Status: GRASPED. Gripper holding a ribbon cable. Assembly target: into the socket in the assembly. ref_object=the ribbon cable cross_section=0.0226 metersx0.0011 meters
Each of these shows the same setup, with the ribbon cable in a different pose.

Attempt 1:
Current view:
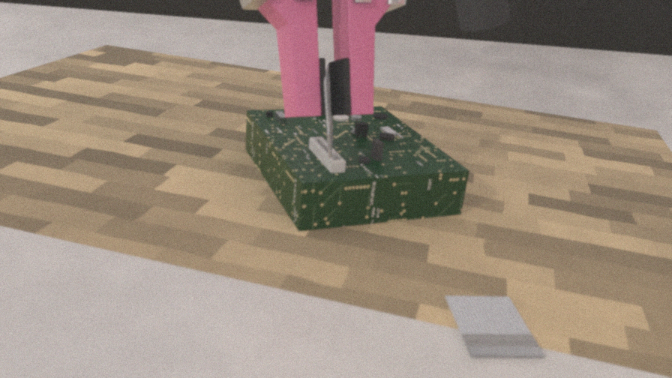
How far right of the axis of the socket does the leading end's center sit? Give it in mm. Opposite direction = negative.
1.6
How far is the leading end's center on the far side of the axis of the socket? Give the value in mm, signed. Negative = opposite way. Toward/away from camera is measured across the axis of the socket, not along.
-3.7
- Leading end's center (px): (331, 147)
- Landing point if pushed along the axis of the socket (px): (330, 151)
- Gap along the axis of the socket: 2.1 mm

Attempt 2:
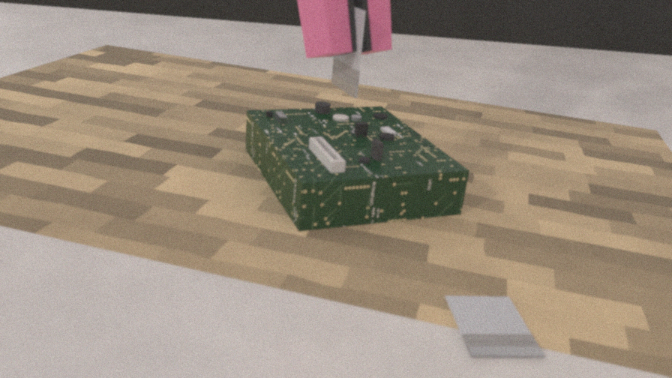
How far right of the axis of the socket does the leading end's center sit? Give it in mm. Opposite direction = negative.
4.4
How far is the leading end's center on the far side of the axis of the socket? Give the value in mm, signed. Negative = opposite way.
-11.1
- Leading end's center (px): (343, 90)
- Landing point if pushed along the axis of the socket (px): (336, 159)
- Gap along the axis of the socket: 28.2 mm

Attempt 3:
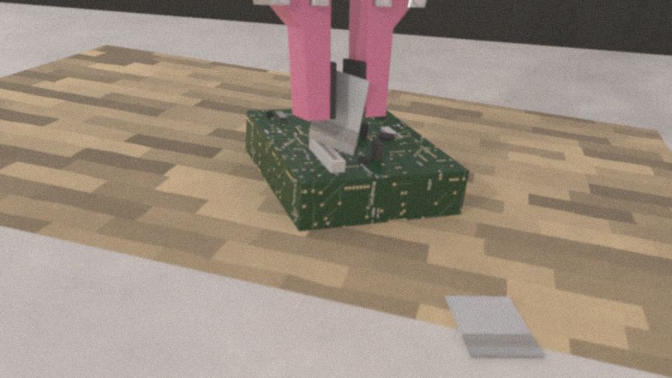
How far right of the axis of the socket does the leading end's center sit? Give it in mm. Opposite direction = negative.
1.5
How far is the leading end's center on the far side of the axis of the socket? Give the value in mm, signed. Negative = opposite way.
-1.4
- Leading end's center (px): (331, 146)
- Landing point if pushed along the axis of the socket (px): (330, 149)
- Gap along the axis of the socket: 1.5 mm

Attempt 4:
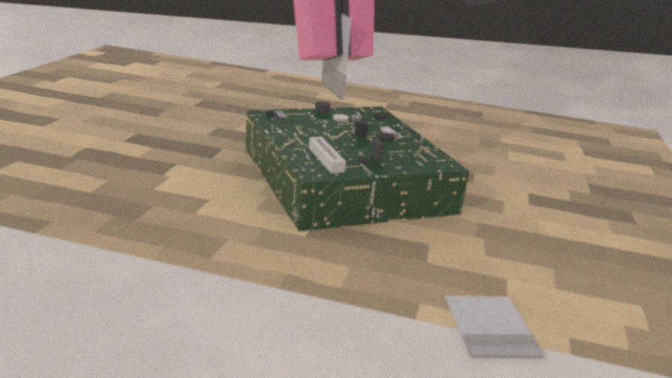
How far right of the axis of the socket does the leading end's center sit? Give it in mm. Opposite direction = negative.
0.0
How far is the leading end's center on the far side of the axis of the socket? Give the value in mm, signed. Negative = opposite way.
0.0
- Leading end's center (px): (332, 92)
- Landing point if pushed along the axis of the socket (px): (327, 148)
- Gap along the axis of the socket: 23.9 mm

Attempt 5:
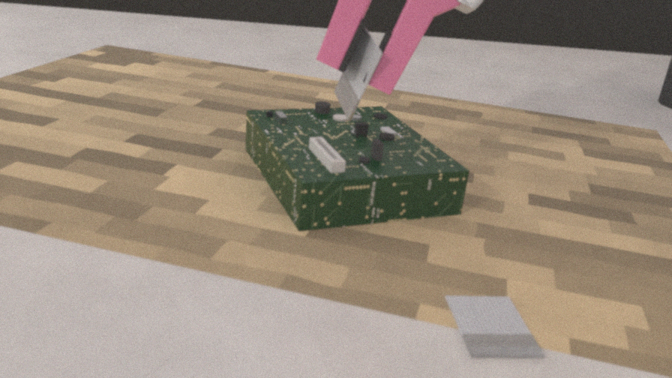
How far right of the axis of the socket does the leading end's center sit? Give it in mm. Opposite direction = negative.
4.5
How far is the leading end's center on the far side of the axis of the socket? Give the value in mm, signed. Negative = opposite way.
6.8
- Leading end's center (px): (342, 105)
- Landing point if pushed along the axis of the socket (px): (338, 143)
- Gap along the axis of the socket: 16.5 mm
